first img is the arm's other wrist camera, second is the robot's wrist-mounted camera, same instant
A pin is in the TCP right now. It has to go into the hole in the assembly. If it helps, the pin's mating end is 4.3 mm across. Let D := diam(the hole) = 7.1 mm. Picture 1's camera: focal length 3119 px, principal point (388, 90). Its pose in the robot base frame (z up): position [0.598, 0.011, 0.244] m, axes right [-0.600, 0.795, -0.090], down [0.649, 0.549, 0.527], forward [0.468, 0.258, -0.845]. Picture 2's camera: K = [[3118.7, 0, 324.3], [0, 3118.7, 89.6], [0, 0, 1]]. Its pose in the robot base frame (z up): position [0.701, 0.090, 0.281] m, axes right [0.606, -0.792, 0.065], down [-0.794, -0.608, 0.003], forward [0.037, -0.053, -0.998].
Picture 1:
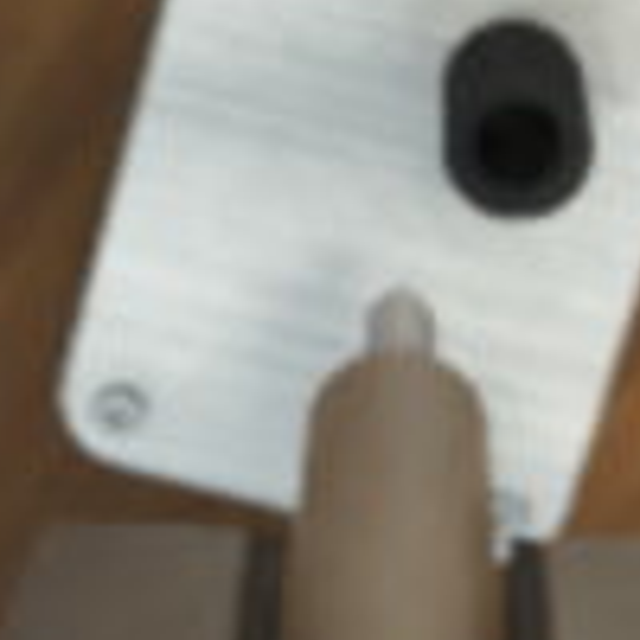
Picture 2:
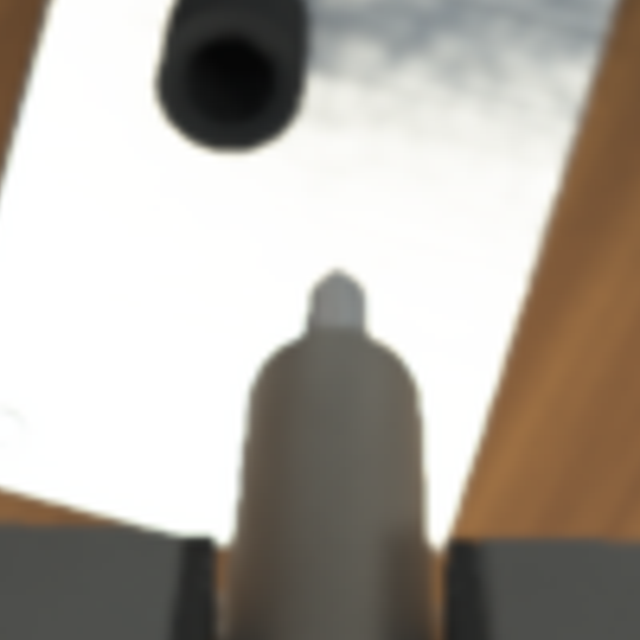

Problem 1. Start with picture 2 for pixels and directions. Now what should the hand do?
Shift the pin 8.7 mm to the left and 1.1 mm toward the viewer. Then guide it straight in.
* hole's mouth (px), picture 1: (518, 149)
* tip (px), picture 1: (401, 288)
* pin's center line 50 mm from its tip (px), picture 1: (392, 629)
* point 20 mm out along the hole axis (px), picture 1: (526, 233)
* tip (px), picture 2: (338, 268)
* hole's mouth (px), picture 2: (229, 83)
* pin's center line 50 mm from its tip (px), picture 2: (329, 604)
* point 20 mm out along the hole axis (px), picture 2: (217, 162)
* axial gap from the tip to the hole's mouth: 36.8 mm
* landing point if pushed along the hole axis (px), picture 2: (342, 107)
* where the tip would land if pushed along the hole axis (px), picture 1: (405, 125)

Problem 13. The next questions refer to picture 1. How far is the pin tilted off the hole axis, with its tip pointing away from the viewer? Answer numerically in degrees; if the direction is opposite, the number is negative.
0
